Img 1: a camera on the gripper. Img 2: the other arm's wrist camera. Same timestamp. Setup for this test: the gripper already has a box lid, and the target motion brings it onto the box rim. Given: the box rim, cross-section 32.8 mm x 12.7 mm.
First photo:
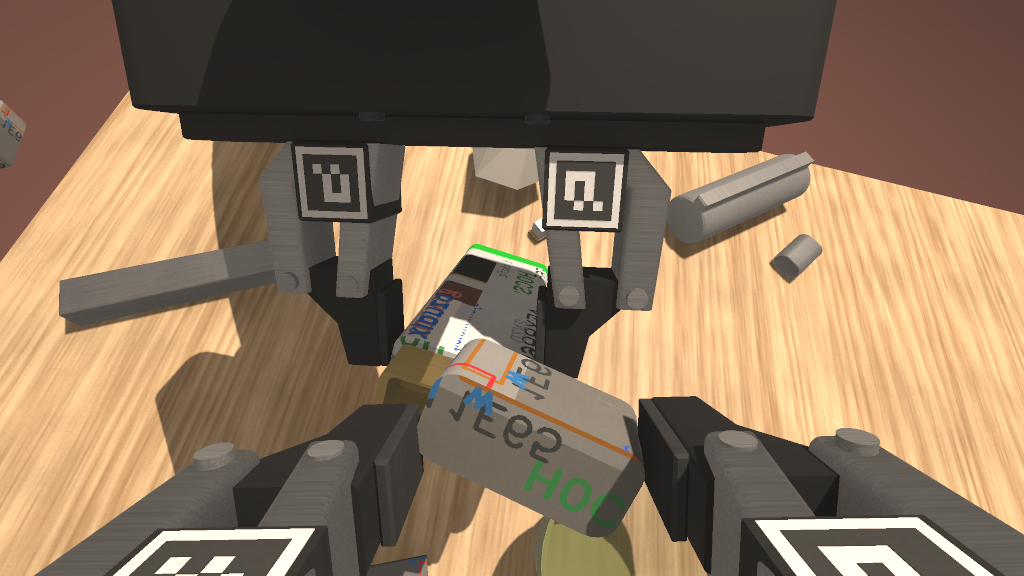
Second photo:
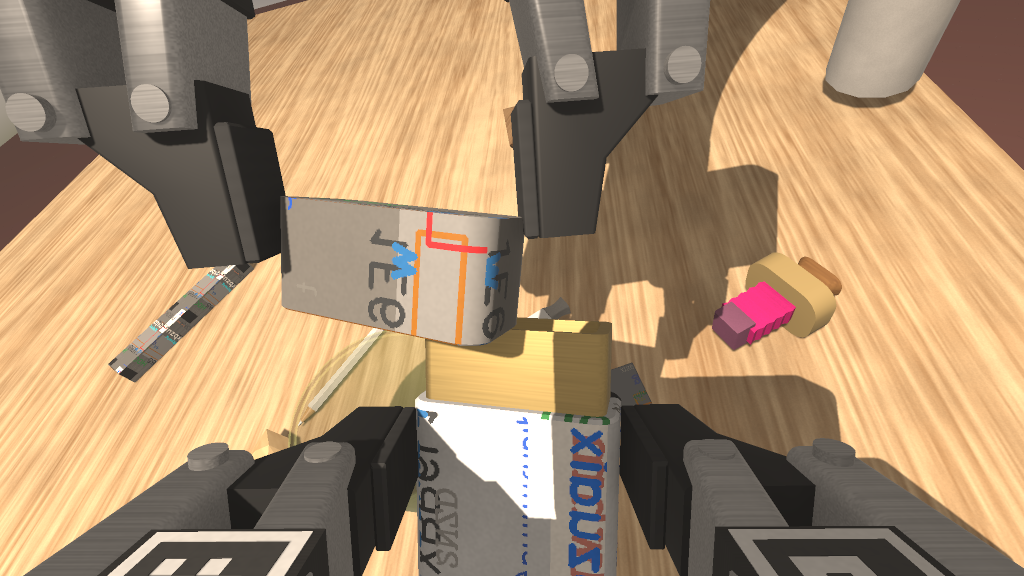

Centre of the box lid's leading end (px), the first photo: [538, 405]
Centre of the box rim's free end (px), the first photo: [446, 416]
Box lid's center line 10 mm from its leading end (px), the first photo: [531, 431]
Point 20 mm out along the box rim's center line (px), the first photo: [419, 482]
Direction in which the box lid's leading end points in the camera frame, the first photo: [0.19, -0.23, 0.95]
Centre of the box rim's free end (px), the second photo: [518, 323]
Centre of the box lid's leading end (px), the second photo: [399, 314]
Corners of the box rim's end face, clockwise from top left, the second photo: [420, 324], [449, 313], [612, 321], [608, 335]
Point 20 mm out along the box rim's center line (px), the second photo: [519, 212]
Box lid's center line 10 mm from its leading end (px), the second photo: [401, 255]
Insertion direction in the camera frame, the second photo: [0.00, 1.00, 0.10]
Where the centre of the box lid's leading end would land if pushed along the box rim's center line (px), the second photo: [399, 329]
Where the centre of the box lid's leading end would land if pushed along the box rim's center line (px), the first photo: [539, 399]
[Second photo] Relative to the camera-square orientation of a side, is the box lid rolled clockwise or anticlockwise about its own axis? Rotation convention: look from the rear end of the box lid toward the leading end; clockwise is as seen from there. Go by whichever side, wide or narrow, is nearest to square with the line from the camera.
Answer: Clockwise
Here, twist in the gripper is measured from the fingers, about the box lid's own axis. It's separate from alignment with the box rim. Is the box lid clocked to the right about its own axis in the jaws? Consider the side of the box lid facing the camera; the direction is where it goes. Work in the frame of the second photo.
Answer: No
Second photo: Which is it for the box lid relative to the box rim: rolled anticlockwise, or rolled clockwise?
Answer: Clockwise
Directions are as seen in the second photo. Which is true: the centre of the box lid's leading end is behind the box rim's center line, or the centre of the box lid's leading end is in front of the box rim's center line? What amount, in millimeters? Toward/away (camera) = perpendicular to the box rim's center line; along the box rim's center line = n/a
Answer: 4 mm in front
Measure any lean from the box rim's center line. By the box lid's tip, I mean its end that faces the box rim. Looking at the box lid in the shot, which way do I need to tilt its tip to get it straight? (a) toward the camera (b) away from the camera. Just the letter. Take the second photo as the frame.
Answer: a
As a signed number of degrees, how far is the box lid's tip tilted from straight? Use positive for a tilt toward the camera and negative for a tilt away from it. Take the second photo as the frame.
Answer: -6°
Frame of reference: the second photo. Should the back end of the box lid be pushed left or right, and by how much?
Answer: Left, 4°
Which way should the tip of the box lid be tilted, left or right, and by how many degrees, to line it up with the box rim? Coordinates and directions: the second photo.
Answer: Right, 4 degrees
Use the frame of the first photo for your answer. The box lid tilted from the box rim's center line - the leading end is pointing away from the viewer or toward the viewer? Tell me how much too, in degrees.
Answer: 4° away
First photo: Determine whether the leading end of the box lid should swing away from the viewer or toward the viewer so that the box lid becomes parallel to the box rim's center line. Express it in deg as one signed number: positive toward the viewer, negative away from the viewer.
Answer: +4
